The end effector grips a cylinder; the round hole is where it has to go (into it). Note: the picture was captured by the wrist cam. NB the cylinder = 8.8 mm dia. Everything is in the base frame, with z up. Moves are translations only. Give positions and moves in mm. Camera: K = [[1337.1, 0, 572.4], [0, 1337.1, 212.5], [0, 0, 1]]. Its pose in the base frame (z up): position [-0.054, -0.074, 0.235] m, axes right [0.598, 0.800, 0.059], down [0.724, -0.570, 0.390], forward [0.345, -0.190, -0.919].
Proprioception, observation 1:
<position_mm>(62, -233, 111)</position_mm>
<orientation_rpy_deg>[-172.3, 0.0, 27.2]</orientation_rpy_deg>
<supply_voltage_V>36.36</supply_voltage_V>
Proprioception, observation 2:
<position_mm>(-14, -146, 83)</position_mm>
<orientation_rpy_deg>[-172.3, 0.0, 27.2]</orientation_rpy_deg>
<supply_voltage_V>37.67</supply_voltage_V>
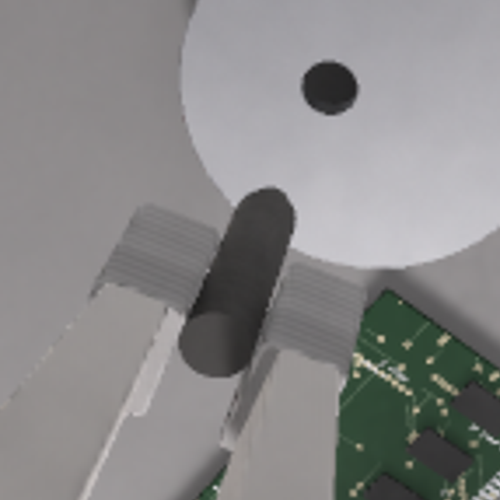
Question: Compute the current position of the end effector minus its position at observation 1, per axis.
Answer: (-76, 87, -28)
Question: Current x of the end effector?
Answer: -14 mm
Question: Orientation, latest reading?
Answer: [-172.3, 0.0, 27.2]
